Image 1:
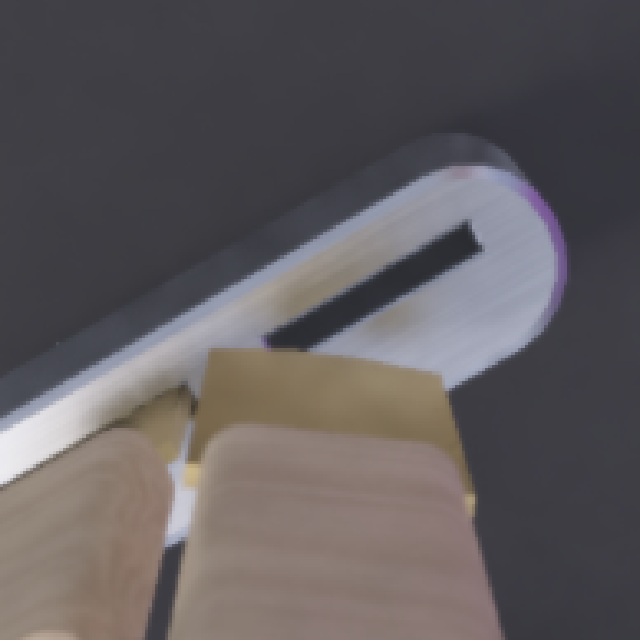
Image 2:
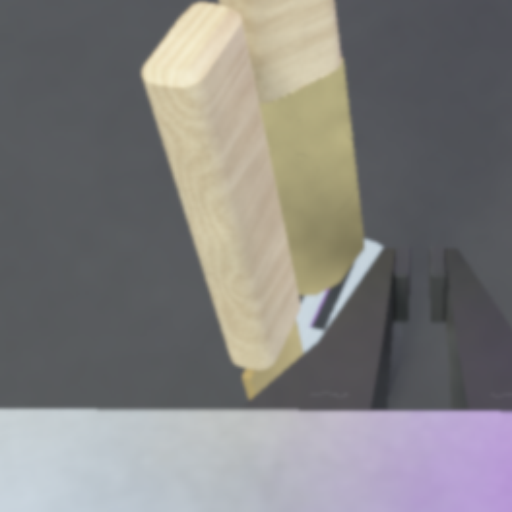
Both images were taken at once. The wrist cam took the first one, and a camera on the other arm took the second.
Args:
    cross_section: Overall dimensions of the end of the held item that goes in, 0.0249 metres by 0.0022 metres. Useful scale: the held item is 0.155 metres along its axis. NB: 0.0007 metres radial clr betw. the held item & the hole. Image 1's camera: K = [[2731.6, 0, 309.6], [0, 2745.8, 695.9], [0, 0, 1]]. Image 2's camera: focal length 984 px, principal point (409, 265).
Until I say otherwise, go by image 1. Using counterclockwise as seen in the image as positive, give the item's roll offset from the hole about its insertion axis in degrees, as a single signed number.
-36
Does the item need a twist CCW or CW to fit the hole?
It needs a 36° twist CCW.
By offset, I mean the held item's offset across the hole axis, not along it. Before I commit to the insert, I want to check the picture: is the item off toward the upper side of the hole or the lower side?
It's off toward the lower side in the picture.
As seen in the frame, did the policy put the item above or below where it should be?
Below
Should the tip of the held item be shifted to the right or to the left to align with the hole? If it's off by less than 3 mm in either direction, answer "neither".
right
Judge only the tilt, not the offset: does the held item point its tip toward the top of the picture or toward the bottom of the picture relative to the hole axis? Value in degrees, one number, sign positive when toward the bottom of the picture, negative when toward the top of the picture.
0
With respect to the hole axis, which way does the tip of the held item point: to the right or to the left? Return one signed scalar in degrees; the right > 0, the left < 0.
0
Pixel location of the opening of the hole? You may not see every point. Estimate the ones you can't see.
(373, 295)
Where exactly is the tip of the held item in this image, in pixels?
(323, 358)
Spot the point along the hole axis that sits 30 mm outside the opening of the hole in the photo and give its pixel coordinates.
(380, 336)
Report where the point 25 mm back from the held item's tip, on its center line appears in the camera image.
(325, 398)
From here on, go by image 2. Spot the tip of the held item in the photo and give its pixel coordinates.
(326, 287)
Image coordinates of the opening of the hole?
(334, 291)
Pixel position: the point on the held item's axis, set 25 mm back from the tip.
(315, 224)
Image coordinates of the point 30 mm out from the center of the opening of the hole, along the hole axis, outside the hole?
(322, 218)
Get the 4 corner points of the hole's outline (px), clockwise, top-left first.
(344, 255), (356, 258), (323, 329), (311, 326)
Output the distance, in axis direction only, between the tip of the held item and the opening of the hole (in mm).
11.2 mm
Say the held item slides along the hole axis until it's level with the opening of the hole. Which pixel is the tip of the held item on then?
(330, 313)
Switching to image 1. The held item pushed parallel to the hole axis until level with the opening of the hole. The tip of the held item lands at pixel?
(323, 342)
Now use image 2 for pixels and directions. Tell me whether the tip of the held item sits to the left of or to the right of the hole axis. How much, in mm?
left, 1.9 mm
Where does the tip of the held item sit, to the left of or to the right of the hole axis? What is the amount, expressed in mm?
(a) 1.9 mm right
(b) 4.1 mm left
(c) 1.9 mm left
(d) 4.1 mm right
c
